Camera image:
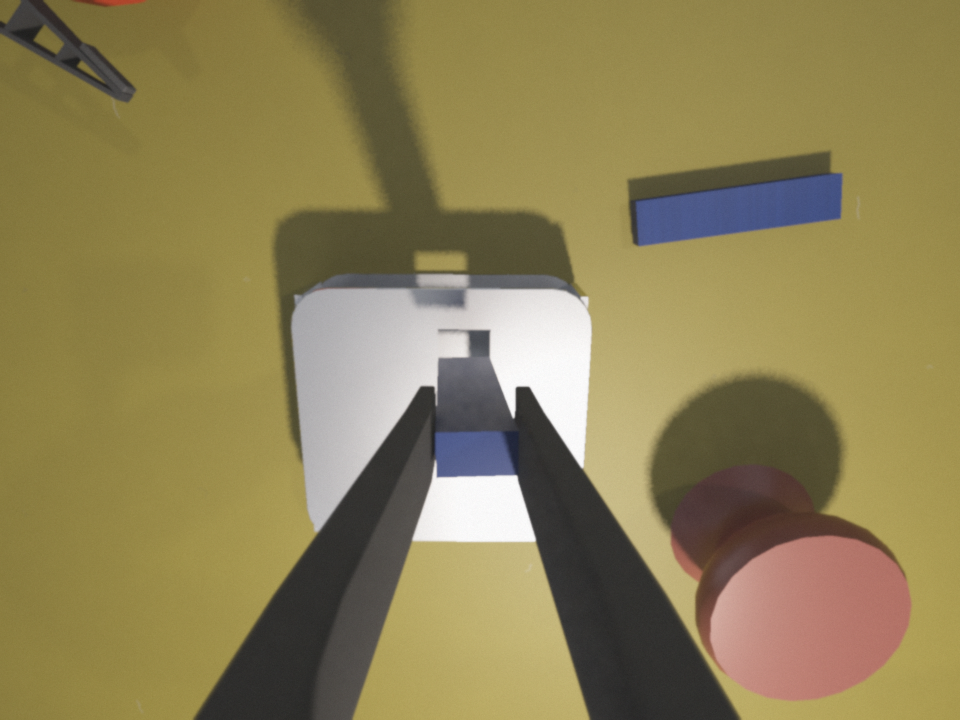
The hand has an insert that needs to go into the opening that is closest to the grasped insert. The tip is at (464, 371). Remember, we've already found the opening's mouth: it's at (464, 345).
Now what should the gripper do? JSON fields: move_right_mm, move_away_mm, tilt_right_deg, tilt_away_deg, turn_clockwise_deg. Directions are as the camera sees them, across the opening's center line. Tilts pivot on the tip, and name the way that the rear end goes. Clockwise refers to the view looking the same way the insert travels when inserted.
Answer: {"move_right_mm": -0.8, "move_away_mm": -1.8, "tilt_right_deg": -3, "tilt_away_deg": 6, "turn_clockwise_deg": 0}
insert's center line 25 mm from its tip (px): (466, 388)
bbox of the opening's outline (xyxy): [437, 329, 490, 361]
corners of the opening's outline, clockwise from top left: (437, 329), (490, 329), (490, 361), (438, 361)
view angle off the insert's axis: 13°
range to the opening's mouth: 25.6 cm
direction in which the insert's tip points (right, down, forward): [-0.06, -0.20, 0.98]
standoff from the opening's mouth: 30 mm
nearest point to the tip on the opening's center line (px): (462, 367)
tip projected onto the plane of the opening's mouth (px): (465, 349)
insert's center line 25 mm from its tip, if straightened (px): (462, 395)
